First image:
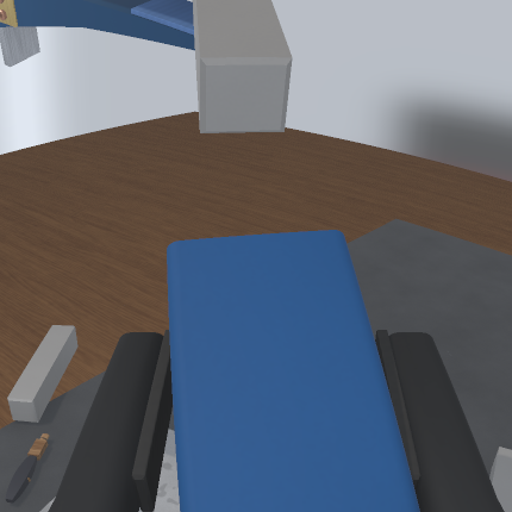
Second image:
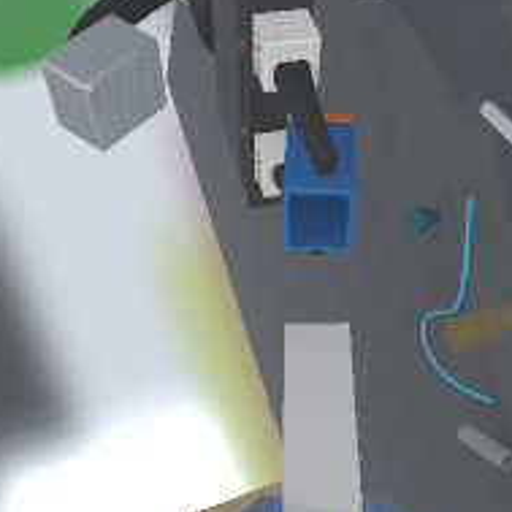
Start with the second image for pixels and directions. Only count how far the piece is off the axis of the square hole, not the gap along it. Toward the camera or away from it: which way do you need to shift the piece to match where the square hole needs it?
Toward

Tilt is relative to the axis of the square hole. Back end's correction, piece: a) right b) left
b

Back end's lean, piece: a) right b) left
a

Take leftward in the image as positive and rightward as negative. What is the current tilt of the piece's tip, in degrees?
1.6°

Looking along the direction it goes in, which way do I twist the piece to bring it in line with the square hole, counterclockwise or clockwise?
Twist it 2.2° clockwise.

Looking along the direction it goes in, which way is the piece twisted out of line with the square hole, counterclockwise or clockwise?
It's twisted 2.2° counterclockwise out of line.

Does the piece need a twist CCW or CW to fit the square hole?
It needs a 2.2° twist CW.
